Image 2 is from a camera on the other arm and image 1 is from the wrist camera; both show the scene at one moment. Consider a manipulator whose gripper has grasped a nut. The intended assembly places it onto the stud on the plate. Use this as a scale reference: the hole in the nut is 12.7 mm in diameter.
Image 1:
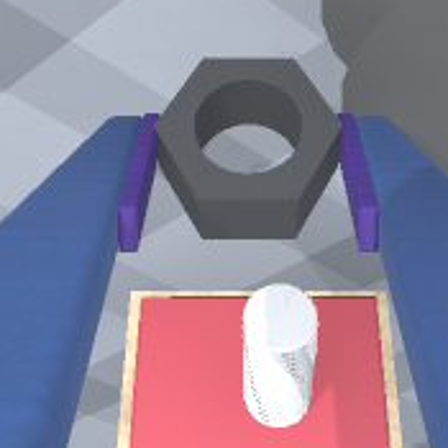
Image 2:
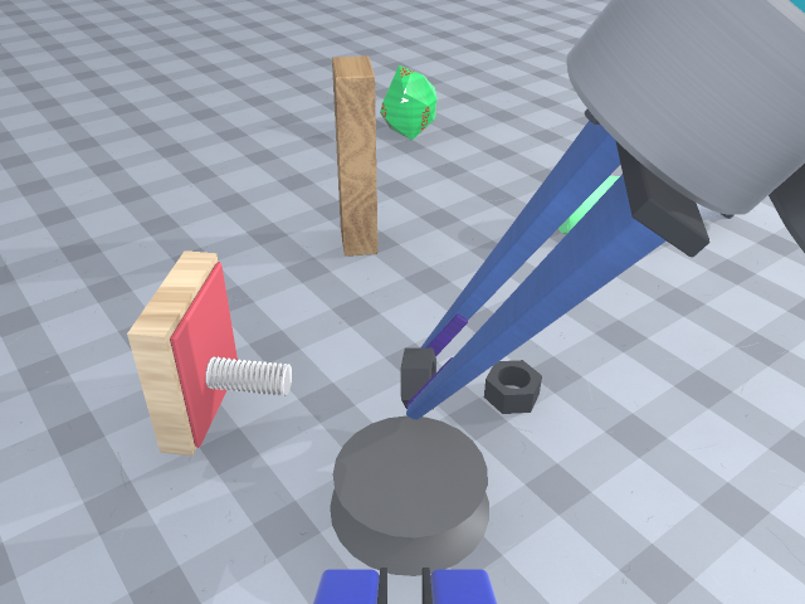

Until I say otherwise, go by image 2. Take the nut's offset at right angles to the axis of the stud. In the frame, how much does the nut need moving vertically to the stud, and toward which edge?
5 mm, toward the bottom edge
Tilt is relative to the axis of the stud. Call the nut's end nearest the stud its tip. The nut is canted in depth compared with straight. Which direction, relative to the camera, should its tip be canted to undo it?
Toward the camera
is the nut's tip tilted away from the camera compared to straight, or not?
yes
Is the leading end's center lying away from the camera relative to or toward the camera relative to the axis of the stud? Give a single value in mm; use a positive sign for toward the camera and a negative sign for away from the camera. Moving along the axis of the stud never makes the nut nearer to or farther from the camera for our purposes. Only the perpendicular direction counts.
-2
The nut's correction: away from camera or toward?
Toward the camera.
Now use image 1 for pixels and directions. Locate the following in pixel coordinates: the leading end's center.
(248, 168)
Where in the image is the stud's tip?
(280, 315)
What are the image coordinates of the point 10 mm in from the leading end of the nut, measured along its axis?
(248, 126)
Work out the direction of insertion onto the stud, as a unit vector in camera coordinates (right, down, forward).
[0.00, 0.70, 0.72]
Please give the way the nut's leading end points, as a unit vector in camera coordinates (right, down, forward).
[0.00, 0.62, 0.78]
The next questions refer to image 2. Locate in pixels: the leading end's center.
(405, 378)
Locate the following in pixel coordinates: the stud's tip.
(288, 380)
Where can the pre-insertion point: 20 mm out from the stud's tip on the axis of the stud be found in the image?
(342, 385)
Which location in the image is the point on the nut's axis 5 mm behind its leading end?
(418, 378)
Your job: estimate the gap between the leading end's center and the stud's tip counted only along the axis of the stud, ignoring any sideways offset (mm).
42 mm
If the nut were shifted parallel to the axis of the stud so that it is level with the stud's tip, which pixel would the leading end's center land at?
(291, 367)
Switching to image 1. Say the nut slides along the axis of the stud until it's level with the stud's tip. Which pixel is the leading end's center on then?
(249, 327)
